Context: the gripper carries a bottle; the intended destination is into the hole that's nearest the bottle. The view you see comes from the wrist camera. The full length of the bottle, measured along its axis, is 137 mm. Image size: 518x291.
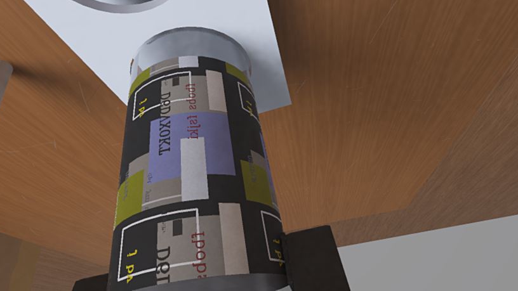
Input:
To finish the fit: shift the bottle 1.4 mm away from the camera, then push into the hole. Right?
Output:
Yes. It's already straight, so go ahead.

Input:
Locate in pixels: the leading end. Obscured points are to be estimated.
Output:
(191, 75)

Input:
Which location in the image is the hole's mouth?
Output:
(192, 76)

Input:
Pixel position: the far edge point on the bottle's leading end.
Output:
(193, 108)

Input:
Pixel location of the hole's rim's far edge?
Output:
(194, 113)

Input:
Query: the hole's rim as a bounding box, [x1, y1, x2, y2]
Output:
[130, 26, 251, 113]

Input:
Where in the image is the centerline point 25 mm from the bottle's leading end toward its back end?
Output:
(193, 113)

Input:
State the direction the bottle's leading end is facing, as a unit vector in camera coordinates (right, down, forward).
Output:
[-0.12, -0.80, 0.59]

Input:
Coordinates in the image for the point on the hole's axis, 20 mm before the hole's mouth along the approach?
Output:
(194, 106)

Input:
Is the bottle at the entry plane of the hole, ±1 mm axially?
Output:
Yes

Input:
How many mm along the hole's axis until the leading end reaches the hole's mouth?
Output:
0.2 mm

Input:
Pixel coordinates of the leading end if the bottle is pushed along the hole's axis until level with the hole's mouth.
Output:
(191, 75)

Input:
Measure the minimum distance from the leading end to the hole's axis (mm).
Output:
1.5 mm
